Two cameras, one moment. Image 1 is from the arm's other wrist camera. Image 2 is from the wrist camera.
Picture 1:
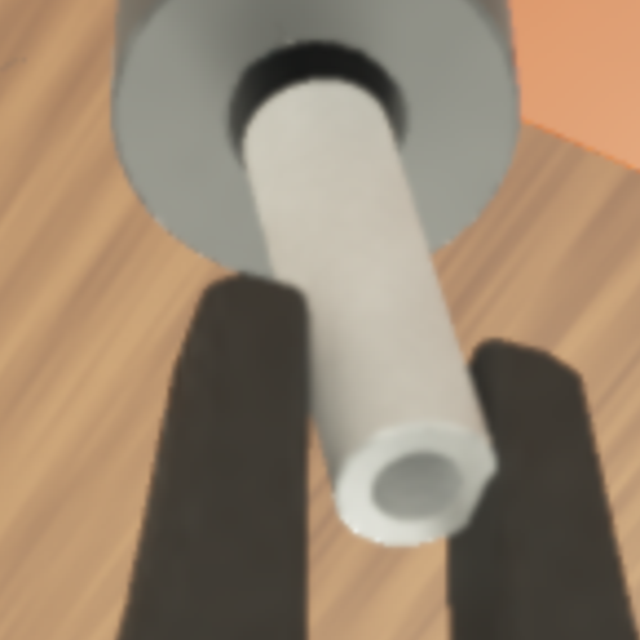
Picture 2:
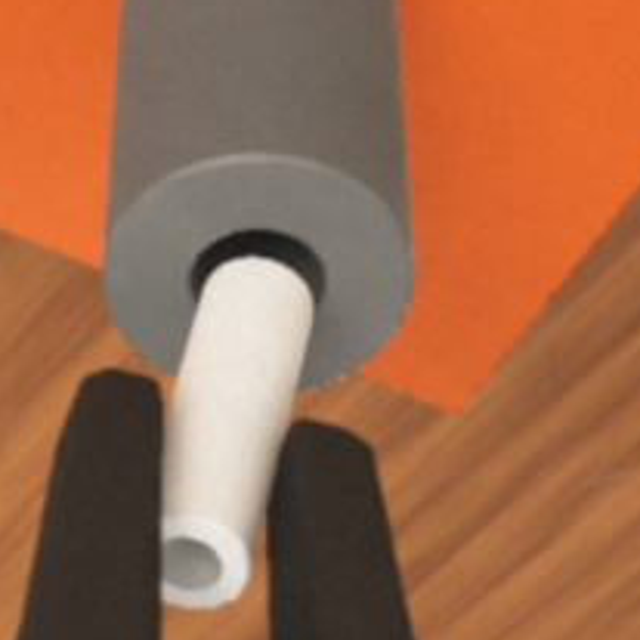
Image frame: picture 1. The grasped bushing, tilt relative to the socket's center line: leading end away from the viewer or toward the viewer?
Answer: toward

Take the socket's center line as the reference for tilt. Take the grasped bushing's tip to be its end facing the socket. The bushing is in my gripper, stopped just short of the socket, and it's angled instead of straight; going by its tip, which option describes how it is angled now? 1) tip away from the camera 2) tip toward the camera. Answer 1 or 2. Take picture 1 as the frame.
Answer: 2

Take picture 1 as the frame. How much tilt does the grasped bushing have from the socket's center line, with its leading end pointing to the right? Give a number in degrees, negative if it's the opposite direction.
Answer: -9
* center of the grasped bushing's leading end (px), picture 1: (316, 142)
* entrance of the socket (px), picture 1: (316, 119)
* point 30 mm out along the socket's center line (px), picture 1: (324, 471)
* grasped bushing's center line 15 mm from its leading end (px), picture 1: (368, 322)
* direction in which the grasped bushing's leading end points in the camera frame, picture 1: [-0.18, -0.66, 0.73]
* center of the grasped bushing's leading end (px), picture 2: (257, 304)
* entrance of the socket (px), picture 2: (257, 283)
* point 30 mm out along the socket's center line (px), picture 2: (257, 596)
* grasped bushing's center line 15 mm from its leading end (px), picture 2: (221, 440)
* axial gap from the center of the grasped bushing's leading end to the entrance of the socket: 2 mm
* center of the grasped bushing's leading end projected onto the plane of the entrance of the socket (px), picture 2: (257, 283)
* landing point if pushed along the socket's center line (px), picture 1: (316, 119)

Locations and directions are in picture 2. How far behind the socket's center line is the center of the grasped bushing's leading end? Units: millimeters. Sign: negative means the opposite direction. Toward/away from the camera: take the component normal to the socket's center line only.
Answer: 0
